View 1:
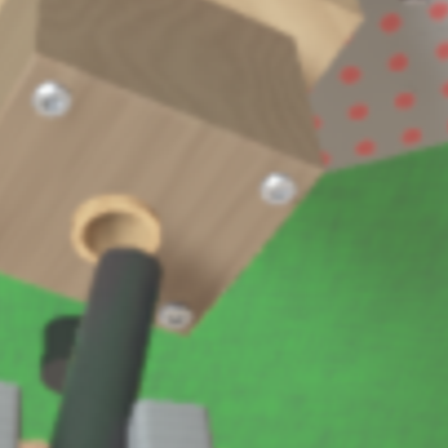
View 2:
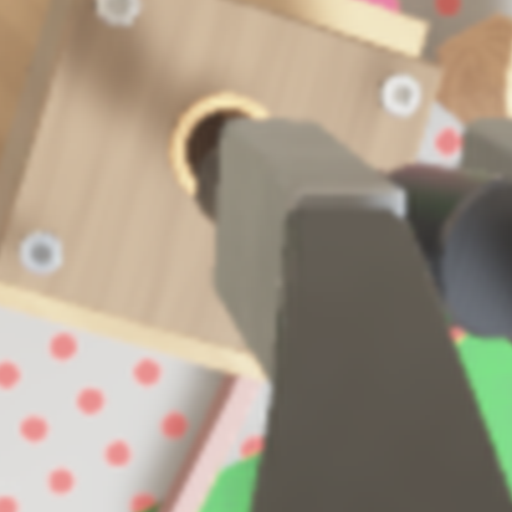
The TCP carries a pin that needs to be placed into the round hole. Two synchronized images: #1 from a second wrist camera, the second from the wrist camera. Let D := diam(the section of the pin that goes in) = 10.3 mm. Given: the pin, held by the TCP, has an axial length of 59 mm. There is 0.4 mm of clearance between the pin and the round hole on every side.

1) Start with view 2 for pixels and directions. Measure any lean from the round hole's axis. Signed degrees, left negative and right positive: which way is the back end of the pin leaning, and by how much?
+10°
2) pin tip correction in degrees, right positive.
10
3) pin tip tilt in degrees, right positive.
-10
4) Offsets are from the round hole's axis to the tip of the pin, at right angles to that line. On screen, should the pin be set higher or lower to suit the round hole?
higher
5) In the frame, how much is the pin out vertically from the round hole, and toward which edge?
3.2 mm, toward the bottom edge
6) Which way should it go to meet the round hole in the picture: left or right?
Right
